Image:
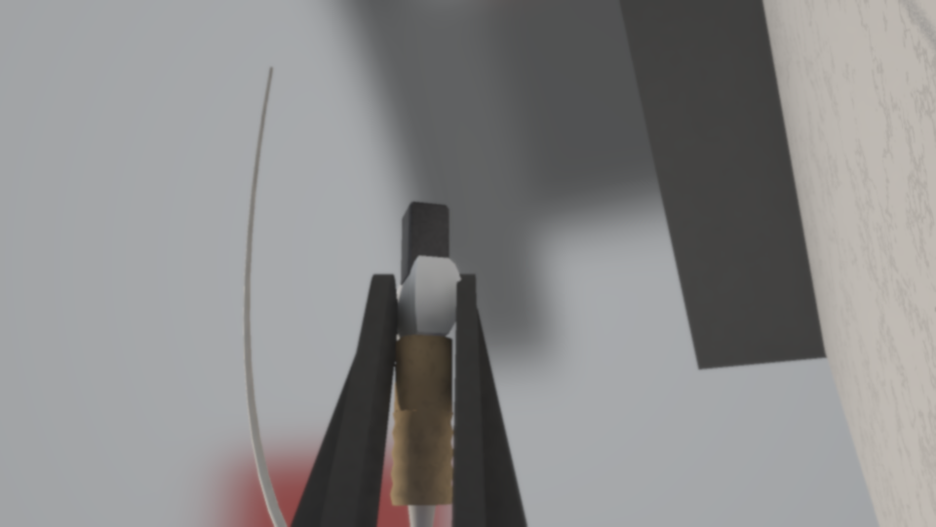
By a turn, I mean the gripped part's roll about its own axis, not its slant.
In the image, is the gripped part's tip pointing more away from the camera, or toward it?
away

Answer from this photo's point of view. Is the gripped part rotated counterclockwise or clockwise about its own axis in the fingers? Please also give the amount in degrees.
clockwise, 16.9°
